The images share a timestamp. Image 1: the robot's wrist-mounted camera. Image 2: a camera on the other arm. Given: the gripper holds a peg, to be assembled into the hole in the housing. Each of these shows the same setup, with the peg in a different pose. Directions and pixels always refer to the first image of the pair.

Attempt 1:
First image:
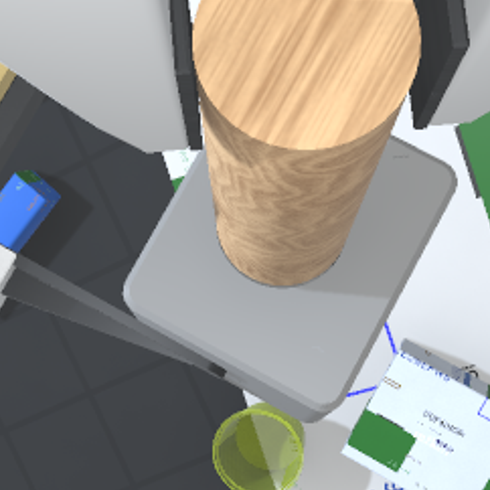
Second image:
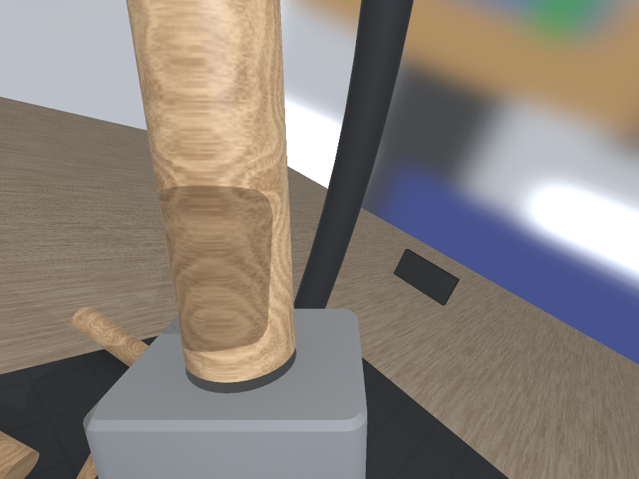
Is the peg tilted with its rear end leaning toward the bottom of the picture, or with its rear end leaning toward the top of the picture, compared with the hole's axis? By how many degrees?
0 degrees
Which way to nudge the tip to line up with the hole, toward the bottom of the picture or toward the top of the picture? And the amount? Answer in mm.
0.0 mm

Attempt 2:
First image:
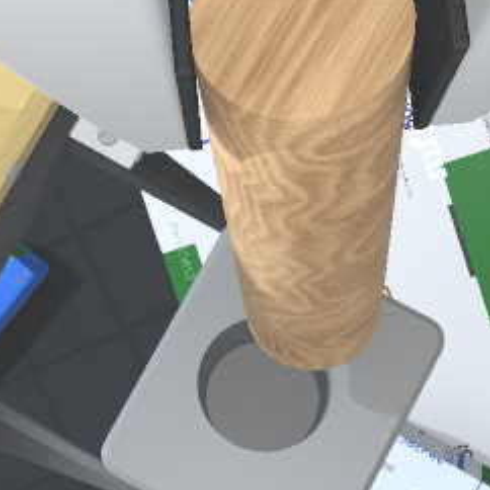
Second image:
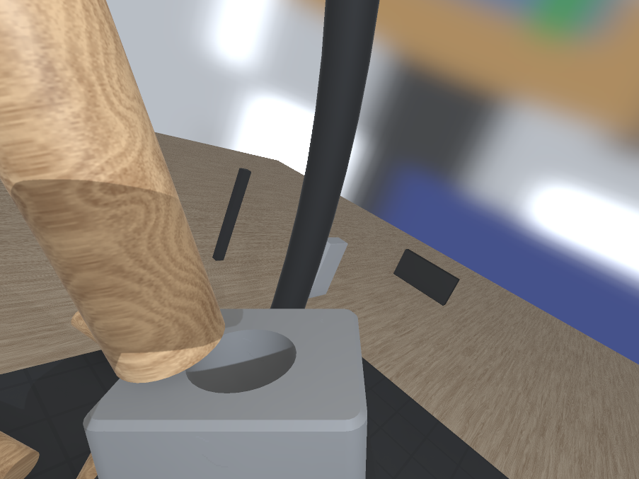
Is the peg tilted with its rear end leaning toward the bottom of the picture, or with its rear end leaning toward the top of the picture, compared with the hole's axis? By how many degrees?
12 degrees up
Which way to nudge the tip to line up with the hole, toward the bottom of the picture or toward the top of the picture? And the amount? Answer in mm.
16.5 mm down

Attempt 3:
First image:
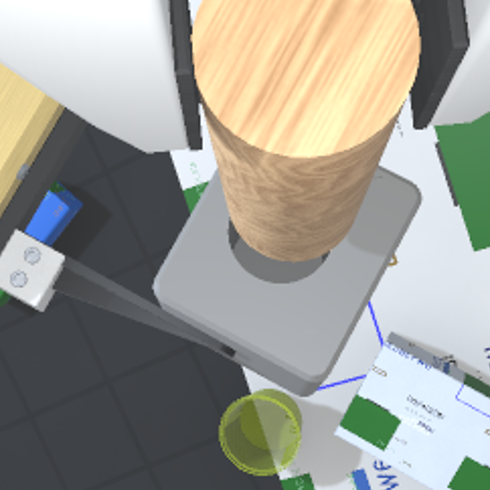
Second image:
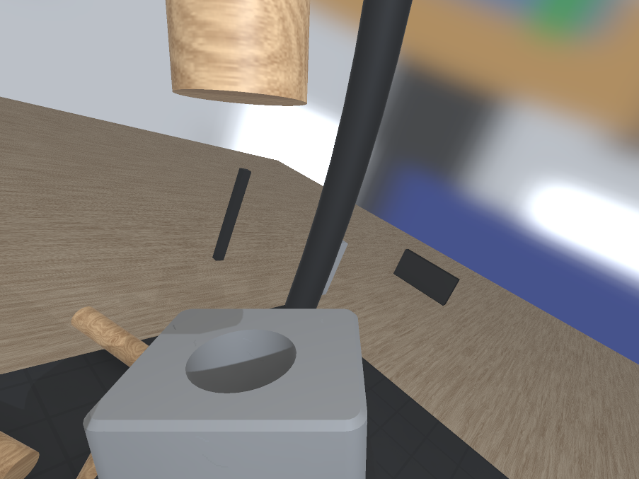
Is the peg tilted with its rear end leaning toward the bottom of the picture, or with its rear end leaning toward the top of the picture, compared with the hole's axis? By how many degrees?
3 degrees down
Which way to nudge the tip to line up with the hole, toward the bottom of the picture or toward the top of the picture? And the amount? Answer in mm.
5.9 mm up

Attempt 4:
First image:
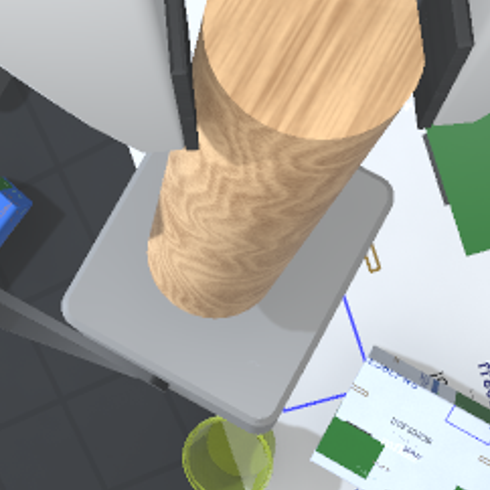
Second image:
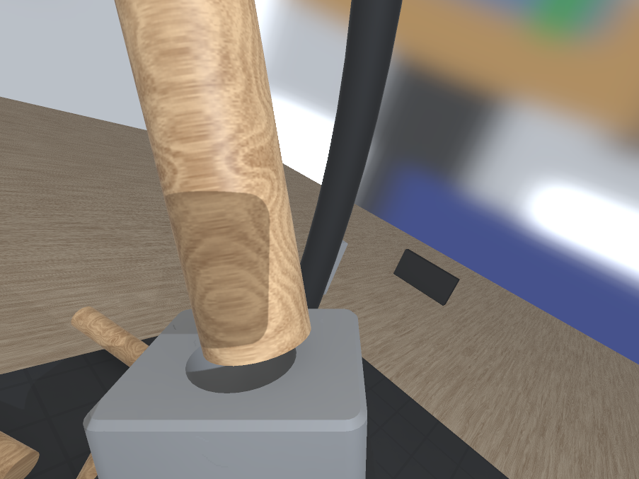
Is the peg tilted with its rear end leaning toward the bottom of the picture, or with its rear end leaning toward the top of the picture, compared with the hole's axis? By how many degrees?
4 degrees up
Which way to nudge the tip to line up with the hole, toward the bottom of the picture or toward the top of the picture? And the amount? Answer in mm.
4.4 mm up

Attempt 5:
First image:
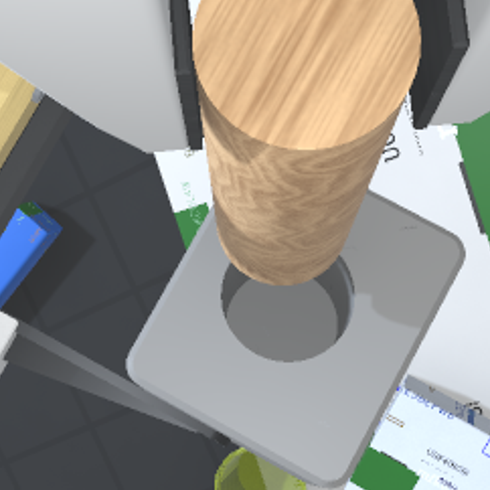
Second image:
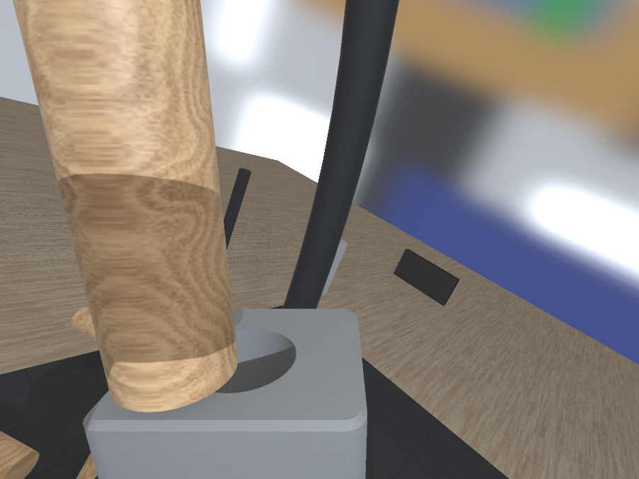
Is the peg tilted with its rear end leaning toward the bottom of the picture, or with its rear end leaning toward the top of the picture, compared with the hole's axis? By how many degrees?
0 degrees
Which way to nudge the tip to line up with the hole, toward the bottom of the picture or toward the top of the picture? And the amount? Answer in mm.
16.3 mm down
